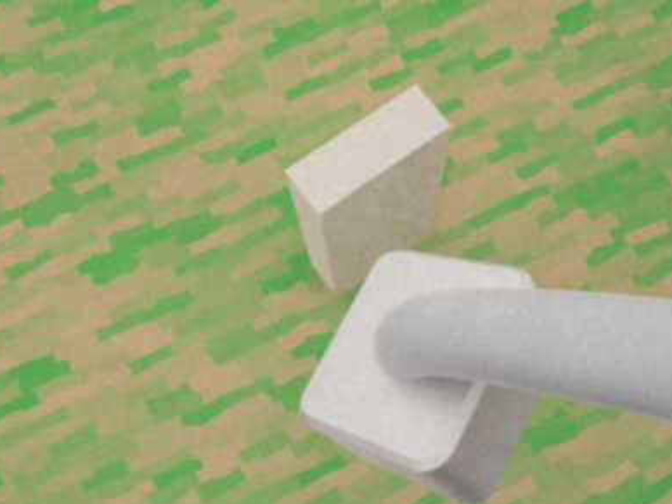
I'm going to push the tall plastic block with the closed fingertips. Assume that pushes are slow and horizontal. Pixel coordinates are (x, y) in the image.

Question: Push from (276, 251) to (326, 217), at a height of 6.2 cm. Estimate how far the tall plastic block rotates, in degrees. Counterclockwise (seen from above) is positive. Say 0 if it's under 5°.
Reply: 0

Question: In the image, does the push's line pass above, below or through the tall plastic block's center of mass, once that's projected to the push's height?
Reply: Through it

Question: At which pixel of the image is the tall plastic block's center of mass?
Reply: (371, 204)

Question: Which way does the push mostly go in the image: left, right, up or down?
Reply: right
